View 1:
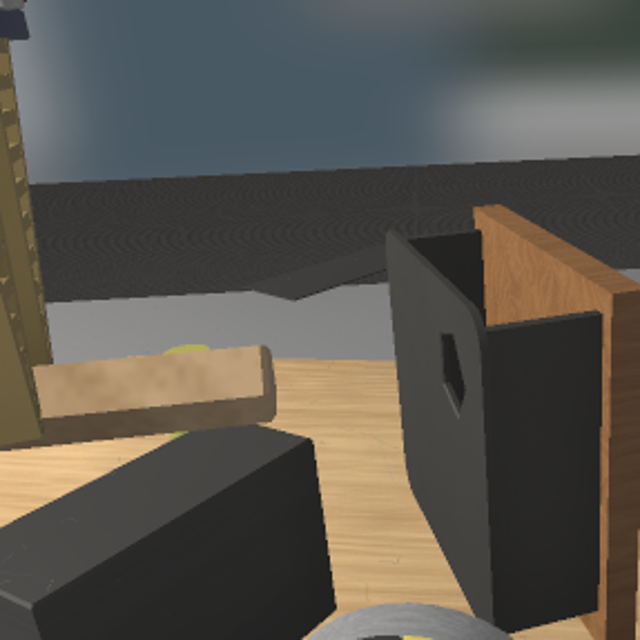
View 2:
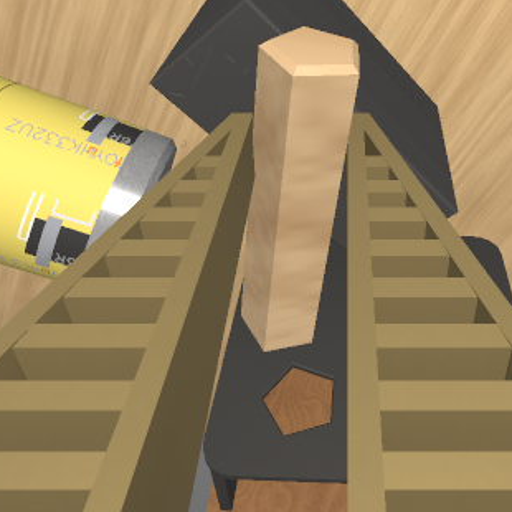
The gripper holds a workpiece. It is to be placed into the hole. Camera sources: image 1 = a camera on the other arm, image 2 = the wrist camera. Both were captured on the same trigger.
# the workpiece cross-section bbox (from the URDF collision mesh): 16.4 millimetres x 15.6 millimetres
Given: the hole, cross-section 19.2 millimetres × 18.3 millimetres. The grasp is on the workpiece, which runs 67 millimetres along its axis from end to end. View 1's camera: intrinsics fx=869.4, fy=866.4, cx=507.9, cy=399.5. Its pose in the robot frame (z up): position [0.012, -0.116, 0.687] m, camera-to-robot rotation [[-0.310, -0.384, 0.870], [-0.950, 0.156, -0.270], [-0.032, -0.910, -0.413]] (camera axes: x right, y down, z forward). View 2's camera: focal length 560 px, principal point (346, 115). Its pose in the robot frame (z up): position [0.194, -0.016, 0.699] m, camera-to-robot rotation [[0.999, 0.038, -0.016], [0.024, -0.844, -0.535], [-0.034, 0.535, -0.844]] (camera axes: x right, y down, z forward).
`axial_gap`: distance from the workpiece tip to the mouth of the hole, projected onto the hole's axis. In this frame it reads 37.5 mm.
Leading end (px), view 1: (272, 379)
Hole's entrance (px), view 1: (451, 372)
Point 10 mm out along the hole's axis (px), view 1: (406, 379)
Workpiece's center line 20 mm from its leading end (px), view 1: (167, 389)
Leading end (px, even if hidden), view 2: (280, 322)
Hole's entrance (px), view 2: (300, 397)
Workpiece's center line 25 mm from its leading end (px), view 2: (290, 239)
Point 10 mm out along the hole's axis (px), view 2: (298, 374)
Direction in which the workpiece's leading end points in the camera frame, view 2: [-0.14, 0.83, 0.54]
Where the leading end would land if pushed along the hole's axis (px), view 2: (290, 418)
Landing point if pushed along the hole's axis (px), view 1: (452, 351)

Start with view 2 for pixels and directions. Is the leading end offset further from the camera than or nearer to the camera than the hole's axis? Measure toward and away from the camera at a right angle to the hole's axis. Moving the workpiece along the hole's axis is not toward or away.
Nearer

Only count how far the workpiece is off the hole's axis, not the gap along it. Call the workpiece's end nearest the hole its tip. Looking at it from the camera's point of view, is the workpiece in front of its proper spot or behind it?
front

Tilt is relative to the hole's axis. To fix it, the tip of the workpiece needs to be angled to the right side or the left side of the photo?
It needs to be angled to the right side.

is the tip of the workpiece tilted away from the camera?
yes

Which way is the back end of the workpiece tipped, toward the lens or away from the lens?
Toward the lens
